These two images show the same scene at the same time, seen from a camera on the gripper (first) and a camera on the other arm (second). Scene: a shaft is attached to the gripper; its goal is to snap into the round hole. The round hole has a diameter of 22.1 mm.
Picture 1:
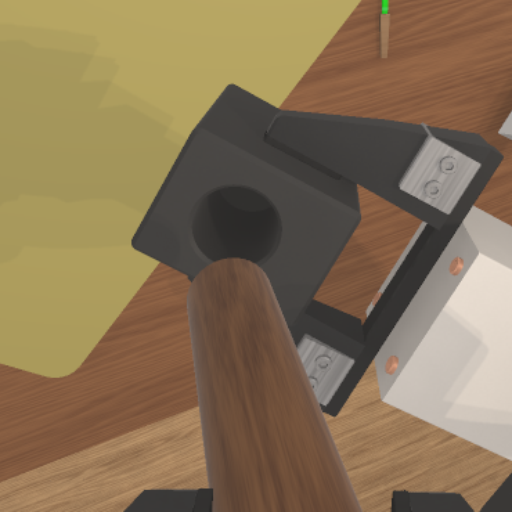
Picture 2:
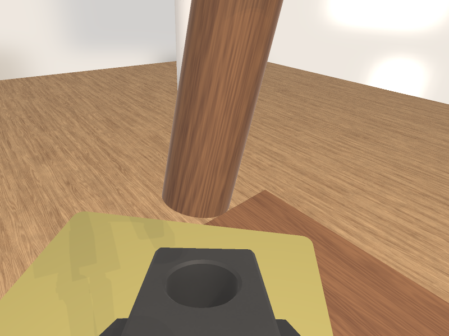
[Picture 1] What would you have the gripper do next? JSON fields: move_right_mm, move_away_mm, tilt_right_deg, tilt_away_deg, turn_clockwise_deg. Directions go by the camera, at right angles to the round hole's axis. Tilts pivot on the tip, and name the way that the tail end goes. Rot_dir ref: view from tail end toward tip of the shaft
{"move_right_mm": -3.6, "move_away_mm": -3.3, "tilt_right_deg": -13, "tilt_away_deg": 7, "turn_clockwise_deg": 0}
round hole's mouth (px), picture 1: [234, 229]
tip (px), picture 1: [229, 297]
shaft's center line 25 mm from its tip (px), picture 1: [245, 359]
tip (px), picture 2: [196, 198]
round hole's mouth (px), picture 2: [202, 280]
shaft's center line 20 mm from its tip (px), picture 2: [211, 127]
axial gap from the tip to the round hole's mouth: 27.1 mm
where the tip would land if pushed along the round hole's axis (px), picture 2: [193, 289]
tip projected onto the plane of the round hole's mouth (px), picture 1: [244, 244]
